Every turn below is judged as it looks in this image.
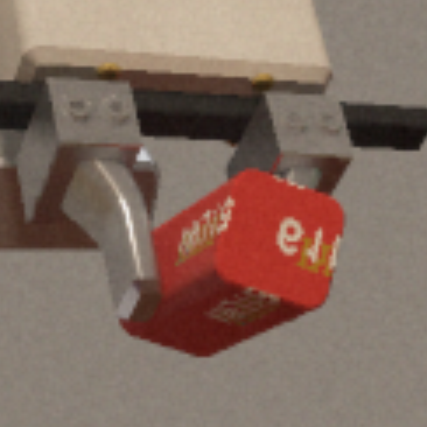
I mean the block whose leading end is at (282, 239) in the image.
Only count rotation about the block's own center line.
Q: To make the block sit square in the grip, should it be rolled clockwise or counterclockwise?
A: Counterclockwise

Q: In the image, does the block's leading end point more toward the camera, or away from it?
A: Toward
